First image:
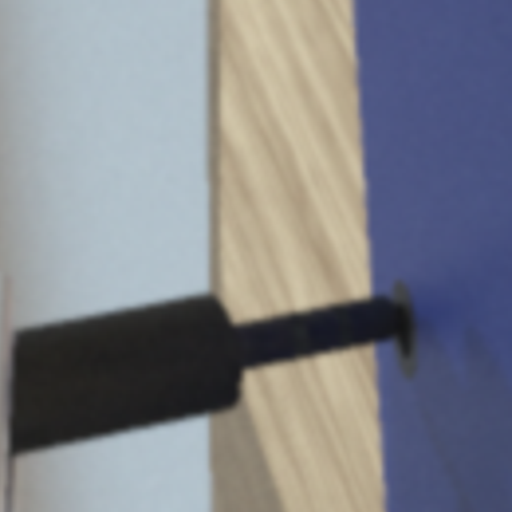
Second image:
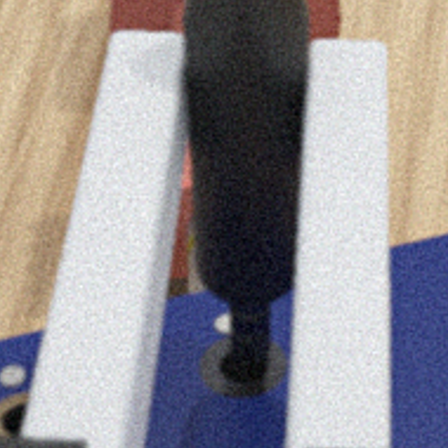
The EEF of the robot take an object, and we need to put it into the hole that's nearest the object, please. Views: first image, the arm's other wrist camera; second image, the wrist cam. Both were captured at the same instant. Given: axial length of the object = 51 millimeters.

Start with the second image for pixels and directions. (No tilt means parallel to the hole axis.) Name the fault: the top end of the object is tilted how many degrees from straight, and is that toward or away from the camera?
13 degrees toward the camera
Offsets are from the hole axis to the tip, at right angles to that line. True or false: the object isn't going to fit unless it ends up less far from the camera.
True
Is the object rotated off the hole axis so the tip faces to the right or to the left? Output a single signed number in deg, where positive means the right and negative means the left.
-1
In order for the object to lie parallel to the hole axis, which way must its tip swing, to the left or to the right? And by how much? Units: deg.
right, 1 degree
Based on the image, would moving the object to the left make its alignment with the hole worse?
No
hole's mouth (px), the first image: [404, 330]
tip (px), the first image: [393, 316]
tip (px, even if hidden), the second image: [250, 351]
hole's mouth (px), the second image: [243, 365]
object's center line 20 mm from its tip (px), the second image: [248, 218]
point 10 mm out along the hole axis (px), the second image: [237, 280]
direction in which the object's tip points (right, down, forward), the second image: [-0.03, 0.59, 0.81]
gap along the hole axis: 0.6 mm
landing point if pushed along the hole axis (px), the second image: [250, 355]
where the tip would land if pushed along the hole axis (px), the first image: [400, 315]
